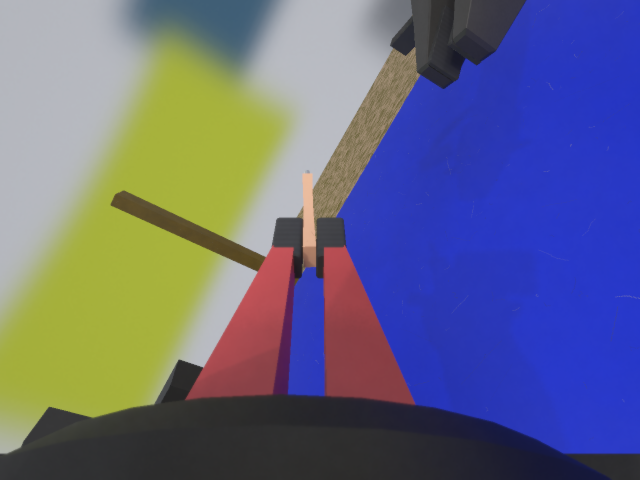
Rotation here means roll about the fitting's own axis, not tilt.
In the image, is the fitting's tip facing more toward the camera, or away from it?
away

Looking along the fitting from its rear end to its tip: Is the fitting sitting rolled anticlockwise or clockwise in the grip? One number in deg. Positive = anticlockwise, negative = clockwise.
0
